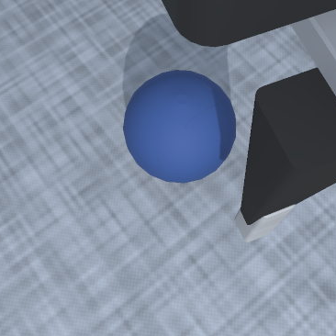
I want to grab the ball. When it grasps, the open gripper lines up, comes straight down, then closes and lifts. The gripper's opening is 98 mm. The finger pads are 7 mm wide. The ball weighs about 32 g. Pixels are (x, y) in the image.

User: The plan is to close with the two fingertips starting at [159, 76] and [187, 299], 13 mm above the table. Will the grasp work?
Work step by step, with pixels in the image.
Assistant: Way in: clear.
The fingers overlap it by 33 mm from their tips.
Width at the pads: 45 mm
Once gripped, the pads press on it about 10° from head-on.
Weight: about 32 g
Center of mass: [179, 126], 5 mm horizontally from the middle of where it's gripped
The pads can hold that.
Answer: Yes
